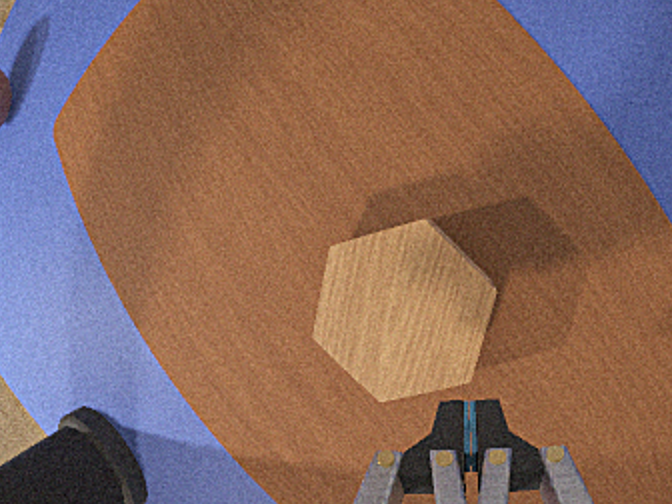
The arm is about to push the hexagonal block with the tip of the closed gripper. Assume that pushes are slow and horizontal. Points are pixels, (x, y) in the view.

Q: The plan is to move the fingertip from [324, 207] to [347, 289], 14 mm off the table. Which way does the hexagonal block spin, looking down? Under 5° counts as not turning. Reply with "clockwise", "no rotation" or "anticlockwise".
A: anticlockwise
